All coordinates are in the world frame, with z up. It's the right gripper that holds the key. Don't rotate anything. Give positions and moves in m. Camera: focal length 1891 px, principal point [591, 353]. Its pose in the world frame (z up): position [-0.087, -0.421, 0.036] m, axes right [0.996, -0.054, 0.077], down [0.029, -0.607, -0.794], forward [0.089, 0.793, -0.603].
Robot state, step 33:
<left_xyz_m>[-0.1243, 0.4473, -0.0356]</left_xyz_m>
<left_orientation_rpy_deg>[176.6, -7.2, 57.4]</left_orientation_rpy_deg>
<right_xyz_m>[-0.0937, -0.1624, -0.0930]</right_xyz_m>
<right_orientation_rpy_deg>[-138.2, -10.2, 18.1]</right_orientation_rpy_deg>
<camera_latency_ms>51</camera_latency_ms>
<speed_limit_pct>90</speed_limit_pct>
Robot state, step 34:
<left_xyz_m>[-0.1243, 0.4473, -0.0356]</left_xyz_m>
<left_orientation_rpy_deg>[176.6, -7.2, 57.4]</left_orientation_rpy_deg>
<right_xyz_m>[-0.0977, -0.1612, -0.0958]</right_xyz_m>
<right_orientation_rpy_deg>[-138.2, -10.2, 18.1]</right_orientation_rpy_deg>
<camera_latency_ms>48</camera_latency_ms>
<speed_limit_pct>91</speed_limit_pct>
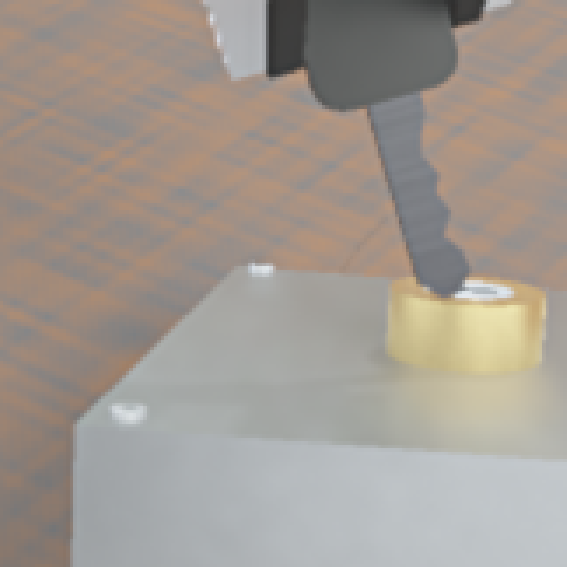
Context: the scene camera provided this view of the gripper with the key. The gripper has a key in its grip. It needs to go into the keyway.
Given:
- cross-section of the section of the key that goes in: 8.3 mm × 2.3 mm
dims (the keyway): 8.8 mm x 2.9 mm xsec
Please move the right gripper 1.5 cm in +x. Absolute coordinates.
[-0.0827, -0.1612, -0.0958]
